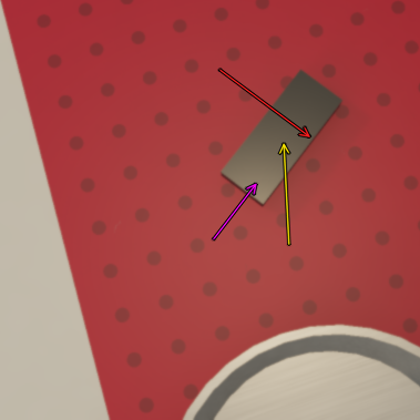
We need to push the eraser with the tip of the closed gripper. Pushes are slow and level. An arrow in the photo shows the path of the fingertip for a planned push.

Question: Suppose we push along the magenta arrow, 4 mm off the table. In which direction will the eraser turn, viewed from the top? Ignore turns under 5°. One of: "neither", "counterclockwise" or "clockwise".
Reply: neither
